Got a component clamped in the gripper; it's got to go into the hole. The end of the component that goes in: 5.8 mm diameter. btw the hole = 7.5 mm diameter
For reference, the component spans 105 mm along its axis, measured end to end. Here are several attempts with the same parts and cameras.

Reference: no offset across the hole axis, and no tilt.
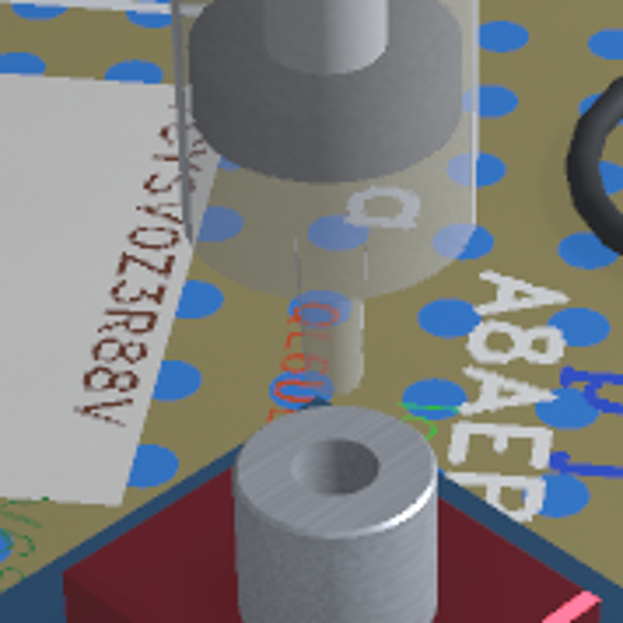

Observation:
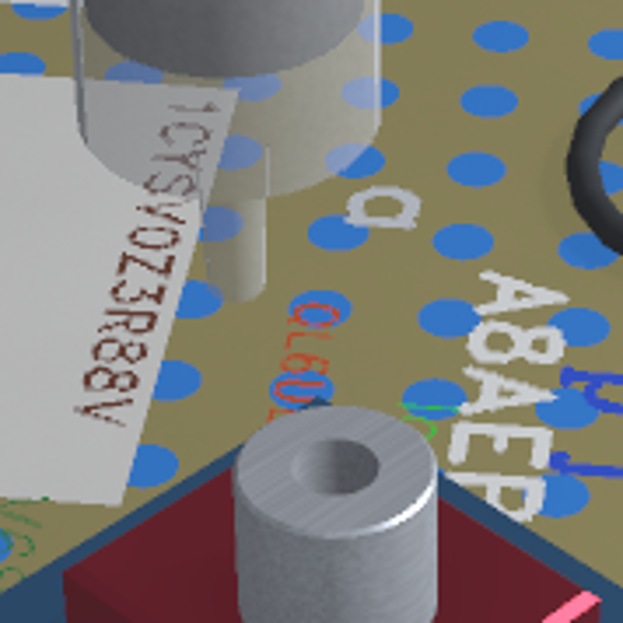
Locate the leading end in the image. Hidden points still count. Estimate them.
(236, 285)
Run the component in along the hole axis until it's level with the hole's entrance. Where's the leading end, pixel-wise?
(244, 472)
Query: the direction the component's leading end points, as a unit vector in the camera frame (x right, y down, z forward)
[-0.05, 0.78, 0.62]
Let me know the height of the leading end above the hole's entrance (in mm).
20 mm

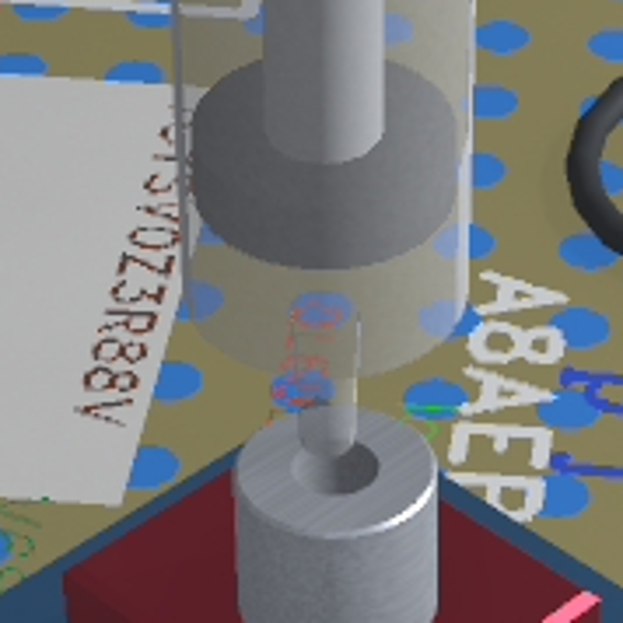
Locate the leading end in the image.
(327, 439)
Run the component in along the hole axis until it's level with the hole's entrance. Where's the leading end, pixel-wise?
(327, 441)
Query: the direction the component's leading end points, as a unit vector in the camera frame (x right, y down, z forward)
[-0.06, 0.76, 0.65]
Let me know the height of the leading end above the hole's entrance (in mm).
0 mm

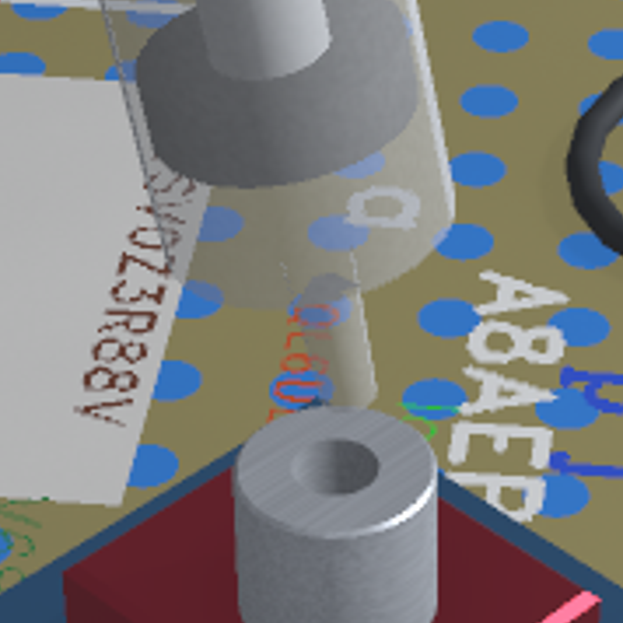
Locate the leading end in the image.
(349, 396)
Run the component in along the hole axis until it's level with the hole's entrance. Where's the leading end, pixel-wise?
(351, 491)
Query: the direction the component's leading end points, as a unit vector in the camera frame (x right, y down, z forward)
[0.13, 0.81, 0.57]
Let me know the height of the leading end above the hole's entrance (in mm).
10 mm

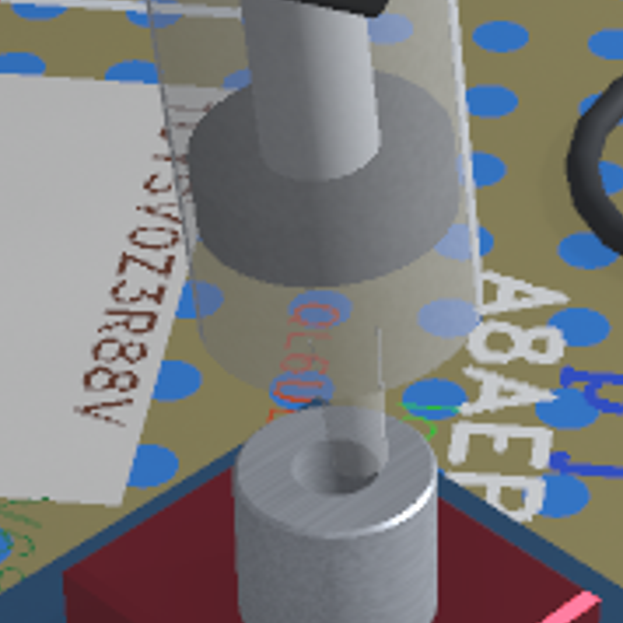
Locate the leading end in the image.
(359, 459)
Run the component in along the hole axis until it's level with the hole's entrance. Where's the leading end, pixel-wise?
(359, 462)
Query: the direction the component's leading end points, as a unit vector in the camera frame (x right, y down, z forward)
[0.03, 0.77, 0.64]
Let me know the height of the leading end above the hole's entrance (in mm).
0 mm
